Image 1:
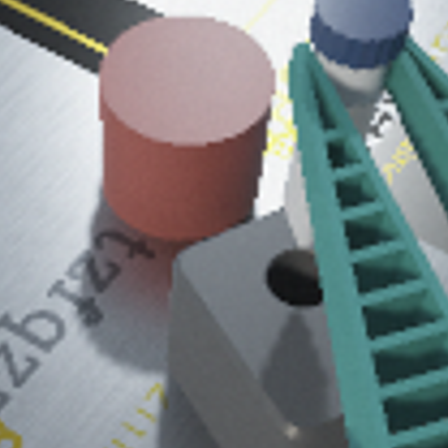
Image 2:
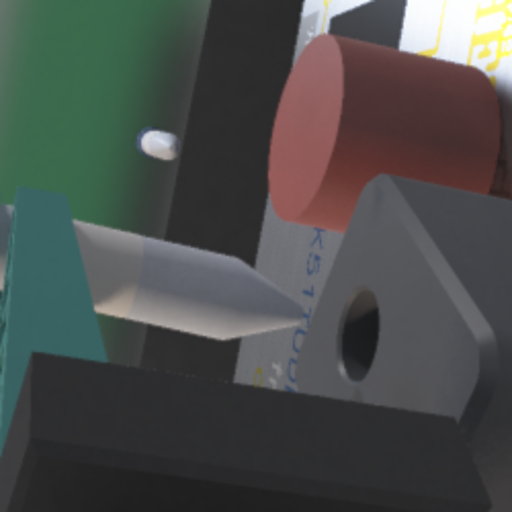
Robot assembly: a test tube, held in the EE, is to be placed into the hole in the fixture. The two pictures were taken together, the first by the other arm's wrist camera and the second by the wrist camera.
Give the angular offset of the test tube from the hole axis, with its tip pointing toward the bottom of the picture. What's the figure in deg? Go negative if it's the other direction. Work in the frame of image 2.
1
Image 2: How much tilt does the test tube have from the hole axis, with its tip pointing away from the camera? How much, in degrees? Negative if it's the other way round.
1
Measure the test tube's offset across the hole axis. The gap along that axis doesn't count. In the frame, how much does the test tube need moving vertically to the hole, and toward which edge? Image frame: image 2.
1.2 mm, toward the bottom edge
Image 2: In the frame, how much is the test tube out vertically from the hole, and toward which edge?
1.2 mm, toward the top edge
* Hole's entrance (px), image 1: [302, 277]
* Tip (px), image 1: [305, 242]
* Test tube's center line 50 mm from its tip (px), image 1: [359, 24]
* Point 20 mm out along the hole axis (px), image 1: [317, 208]
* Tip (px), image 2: [299, 314]
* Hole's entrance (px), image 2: [357, 334]
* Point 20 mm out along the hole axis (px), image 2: [227, 308]
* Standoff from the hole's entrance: 8.7 mm
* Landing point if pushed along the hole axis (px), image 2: [354, 325]
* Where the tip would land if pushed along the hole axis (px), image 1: [298, 271]
